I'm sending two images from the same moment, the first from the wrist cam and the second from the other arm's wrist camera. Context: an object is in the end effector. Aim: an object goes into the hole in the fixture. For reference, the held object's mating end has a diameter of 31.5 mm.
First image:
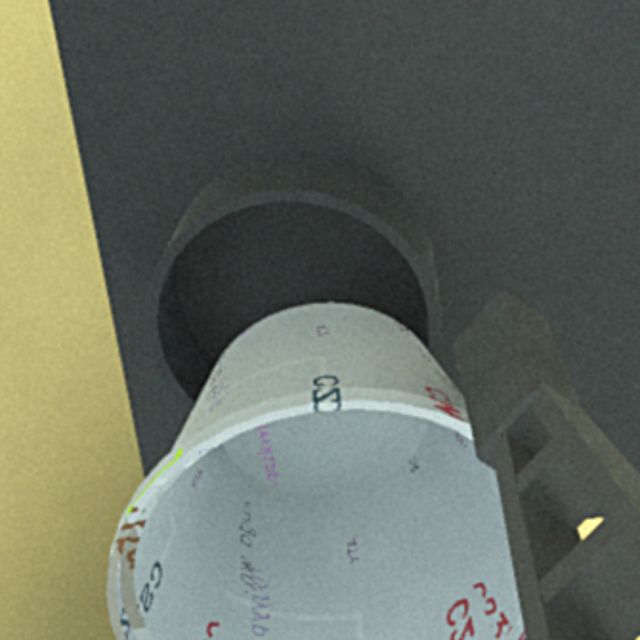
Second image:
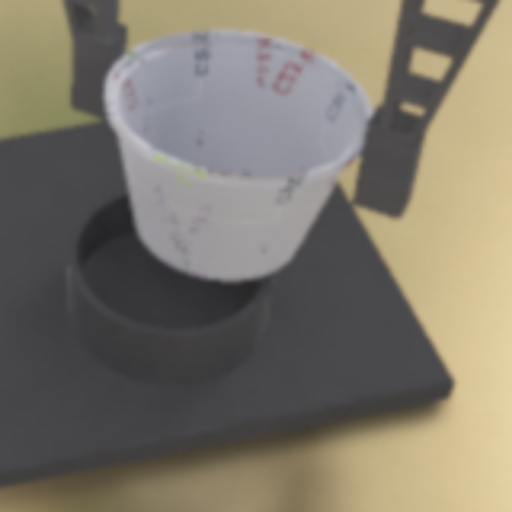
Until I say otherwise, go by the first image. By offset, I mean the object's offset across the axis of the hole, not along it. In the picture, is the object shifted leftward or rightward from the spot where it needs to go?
It's shifted rightward.
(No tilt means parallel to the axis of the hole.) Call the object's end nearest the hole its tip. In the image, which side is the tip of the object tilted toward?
Left
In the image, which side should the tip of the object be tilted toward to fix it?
Right
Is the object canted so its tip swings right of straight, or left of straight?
Left
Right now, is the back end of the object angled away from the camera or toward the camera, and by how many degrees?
Away from the camera, 3 degrees
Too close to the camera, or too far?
Too far.
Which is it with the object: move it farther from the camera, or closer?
Move it closer to the camera, 9.3 mm.
